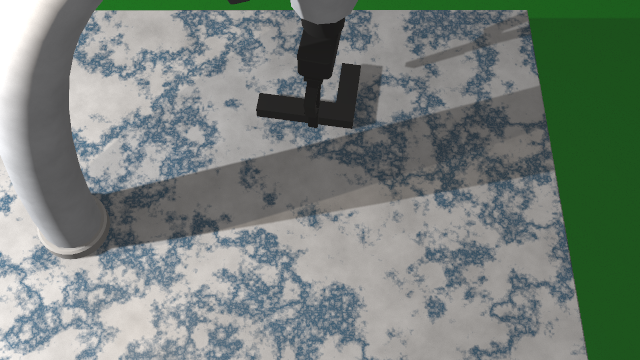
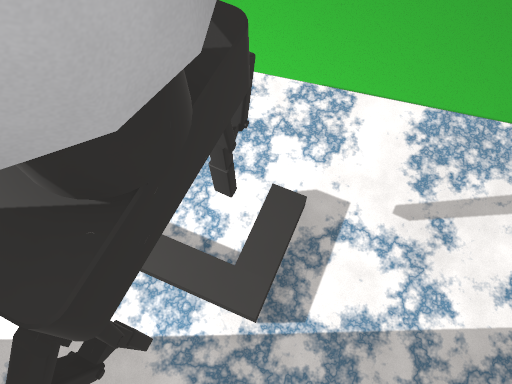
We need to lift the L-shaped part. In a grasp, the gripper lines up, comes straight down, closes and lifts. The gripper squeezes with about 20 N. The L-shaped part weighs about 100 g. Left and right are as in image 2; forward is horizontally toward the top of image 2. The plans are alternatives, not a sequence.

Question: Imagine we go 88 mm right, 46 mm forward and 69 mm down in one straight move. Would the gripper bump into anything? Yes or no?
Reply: Yes

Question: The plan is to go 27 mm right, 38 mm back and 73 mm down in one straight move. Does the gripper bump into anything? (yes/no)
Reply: yes

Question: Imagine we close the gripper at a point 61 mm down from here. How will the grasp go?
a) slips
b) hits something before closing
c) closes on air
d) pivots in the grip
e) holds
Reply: e

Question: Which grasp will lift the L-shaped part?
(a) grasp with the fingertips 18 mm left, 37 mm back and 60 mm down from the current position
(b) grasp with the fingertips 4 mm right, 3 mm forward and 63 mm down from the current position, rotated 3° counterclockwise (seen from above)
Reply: (b)

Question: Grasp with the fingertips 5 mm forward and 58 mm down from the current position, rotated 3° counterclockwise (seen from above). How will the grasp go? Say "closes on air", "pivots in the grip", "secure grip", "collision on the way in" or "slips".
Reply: secure grip

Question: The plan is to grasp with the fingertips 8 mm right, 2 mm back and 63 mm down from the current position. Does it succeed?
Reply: Yes.

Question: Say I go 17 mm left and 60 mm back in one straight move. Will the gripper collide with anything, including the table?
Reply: No

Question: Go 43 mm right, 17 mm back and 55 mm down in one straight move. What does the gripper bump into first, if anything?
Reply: The L-shaped part

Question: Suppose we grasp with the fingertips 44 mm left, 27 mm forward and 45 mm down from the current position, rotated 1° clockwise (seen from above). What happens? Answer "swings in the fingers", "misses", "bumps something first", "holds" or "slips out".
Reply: misses

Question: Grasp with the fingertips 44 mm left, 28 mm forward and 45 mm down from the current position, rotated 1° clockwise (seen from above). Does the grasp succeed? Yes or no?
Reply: No

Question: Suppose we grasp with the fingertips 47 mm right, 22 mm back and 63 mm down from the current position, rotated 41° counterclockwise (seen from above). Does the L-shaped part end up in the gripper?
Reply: No

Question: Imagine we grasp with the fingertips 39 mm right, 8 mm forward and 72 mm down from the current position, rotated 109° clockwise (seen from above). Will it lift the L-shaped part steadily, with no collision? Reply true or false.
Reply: false

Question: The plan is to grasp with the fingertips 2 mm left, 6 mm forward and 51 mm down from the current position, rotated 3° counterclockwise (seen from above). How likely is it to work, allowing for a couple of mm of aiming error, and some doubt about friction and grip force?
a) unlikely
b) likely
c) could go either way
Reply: c
